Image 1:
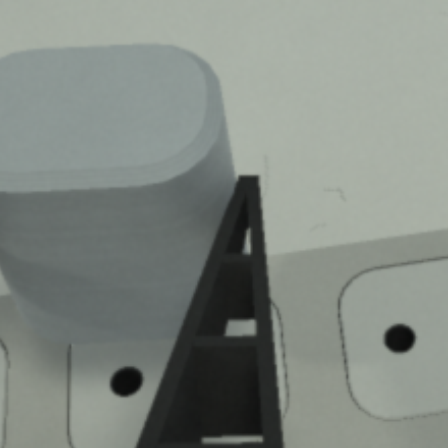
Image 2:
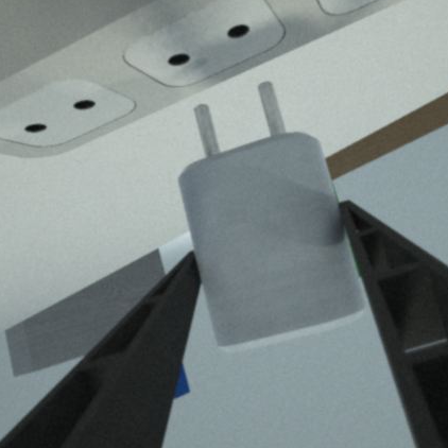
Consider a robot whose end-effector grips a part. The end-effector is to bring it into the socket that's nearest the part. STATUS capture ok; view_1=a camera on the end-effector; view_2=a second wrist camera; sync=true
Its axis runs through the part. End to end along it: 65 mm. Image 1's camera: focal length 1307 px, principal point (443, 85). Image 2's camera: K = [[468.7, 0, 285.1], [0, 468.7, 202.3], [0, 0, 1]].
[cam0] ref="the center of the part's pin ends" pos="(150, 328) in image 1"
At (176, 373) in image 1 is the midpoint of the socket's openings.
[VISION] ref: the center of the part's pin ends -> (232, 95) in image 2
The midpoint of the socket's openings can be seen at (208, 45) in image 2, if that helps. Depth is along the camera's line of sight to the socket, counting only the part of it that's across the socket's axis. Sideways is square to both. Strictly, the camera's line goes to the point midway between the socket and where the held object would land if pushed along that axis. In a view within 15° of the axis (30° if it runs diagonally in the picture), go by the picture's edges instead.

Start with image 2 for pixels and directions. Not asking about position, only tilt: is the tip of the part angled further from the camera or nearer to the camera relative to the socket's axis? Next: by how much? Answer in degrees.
1 degree nearer
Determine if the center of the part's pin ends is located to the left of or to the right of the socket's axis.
right
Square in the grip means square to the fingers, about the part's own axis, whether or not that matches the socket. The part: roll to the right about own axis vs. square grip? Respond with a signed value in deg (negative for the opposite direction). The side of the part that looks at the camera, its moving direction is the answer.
-4
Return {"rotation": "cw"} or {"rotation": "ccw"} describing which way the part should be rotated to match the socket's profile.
{"rotation": "ccw"}
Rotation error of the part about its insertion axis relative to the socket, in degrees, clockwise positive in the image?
+5
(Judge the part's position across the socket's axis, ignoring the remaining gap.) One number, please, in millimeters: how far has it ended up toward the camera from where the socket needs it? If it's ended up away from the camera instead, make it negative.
-1.1 mm
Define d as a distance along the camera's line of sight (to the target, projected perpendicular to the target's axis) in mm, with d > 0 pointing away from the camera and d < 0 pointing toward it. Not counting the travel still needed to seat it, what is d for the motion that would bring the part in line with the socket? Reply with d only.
-1.1
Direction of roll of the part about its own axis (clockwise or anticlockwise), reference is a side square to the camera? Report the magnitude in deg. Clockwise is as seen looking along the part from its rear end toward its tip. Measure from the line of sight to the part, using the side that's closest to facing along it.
14 degrees anticlockwise
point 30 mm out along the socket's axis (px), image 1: (146, 296)
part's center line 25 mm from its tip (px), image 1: (128, 255)
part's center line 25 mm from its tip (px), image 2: (254, 181)
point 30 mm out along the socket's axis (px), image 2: (237, 145)
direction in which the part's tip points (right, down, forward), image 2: [-0.26, -0.96, 0.14]
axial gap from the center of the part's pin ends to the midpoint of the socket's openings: 15.5 mm
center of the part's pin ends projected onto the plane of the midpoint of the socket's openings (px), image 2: (217, 45)
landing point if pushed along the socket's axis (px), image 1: (165, 366)
